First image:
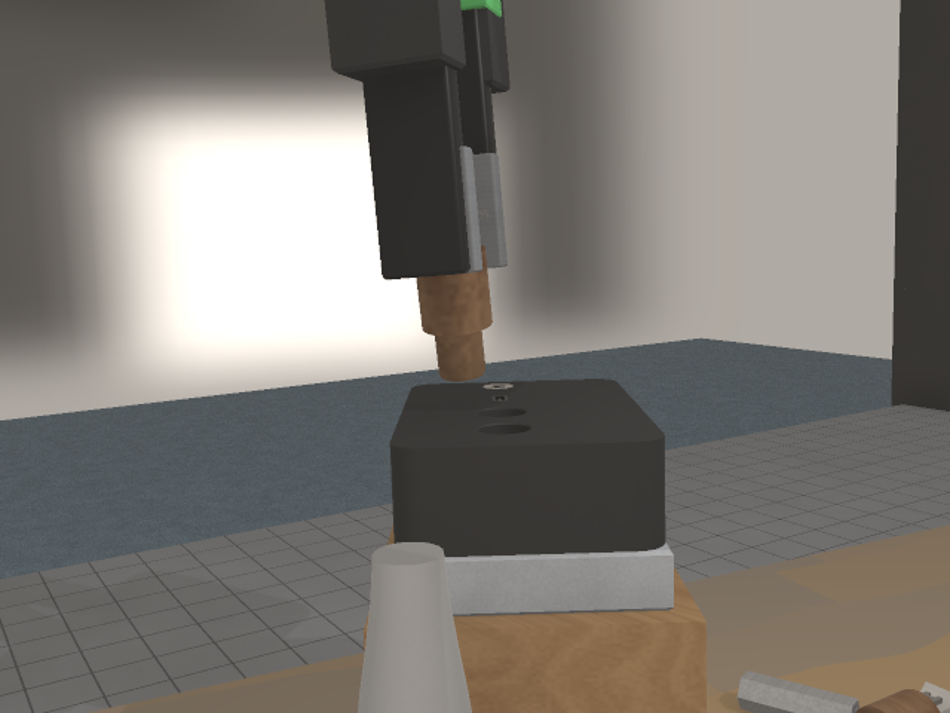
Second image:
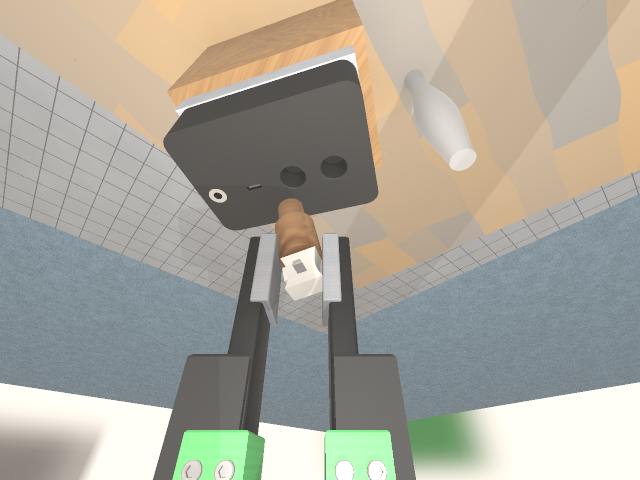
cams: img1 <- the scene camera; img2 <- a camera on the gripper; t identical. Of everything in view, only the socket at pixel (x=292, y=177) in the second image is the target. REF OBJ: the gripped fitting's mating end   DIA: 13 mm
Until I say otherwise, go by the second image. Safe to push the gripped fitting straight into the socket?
Not yet. Swing the gripped fitting's rear end 12° left, pivoting on its leading end. Move the gripped fitting 11 mm closer to the camera. Then push it straight in.
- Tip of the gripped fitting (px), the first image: (462, 373)
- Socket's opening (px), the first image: (501, 412)
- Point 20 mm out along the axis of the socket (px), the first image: (499, 339)
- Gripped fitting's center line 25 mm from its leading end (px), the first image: (453, 286)
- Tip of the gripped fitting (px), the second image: (290, 207)
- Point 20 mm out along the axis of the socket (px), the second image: (290, 203)
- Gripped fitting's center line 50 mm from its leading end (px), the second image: (308, 288)
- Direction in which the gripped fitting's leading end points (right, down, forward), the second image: [-0.21, -0.73, 0.65]
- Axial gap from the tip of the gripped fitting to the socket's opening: 10 mm
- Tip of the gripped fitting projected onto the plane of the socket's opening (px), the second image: (291, 195)
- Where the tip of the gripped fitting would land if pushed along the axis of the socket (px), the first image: (463, 410)
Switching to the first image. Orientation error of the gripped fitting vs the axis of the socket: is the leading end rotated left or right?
Right
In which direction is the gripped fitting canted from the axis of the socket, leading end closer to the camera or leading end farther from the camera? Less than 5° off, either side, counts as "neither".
Farther
